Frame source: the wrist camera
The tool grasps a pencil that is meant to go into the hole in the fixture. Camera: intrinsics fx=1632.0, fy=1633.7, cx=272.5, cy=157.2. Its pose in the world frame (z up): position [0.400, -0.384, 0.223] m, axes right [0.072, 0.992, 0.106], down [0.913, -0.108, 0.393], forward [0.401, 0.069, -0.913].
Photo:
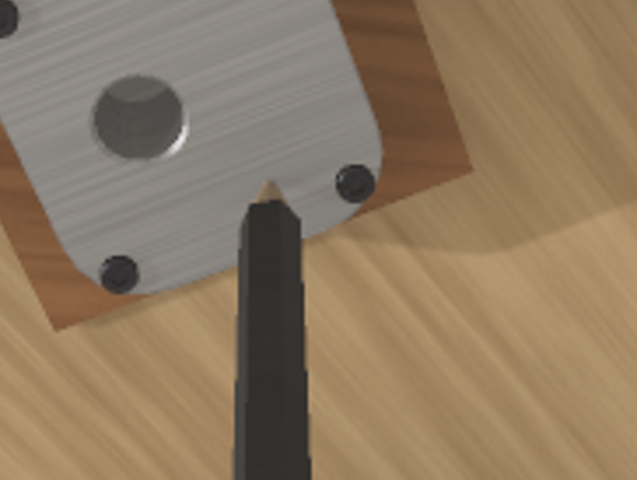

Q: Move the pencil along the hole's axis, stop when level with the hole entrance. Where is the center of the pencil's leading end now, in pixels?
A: [269, 179]
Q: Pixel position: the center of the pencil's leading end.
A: [269, 179]
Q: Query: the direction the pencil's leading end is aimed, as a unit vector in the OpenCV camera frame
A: [0.00, -0.47, 0.88]
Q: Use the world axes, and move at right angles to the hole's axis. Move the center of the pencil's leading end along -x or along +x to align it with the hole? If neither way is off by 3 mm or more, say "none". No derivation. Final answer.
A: -x
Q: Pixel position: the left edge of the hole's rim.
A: [95, 128]
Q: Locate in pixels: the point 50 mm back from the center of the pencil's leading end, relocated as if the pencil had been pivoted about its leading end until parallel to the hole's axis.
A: [320, 375]
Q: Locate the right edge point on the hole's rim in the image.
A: [183, 113]
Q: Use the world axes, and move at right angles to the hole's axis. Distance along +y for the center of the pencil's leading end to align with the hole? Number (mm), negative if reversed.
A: -16.1
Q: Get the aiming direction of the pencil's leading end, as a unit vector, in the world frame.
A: [-0.07, 0.11, -0.99]
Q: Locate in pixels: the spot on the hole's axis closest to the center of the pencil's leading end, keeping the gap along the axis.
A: [139, 121]
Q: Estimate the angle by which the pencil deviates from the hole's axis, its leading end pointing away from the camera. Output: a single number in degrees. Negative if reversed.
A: -4
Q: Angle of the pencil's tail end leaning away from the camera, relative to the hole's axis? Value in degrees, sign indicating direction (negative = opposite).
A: 4
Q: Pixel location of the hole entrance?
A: [139, 121]
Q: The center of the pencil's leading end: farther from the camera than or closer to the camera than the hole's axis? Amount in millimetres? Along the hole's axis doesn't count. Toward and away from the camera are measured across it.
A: Farther, 11.2 mm
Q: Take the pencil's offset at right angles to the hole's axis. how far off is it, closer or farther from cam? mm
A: farther, 11.2 mm
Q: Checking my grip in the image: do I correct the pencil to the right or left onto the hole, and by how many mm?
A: Left, 15.4 mm
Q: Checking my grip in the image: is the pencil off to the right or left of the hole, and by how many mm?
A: Right, 15.4 mm
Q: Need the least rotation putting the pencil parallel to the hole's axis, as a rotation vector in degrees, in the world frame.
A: [-6, -4, 0]
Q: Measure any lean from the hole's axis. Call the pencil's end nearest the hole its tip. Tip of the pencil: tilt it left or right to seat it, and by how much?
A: Left by 6°
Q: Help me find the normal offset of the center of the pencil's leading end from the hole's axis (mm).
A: 19.0 mm
